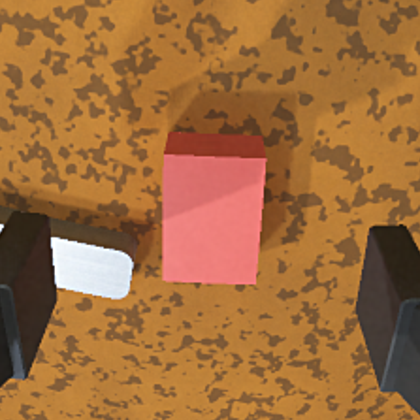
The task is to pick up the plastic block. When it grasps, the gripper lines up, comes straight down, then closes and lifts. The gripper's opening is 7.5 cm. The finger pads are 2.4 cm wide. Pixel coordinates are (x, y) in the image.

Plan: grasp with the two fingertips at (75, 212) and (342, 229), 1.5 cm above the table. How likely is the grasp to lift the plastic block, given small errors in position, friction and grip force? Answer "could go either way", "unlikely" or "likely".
could go either way
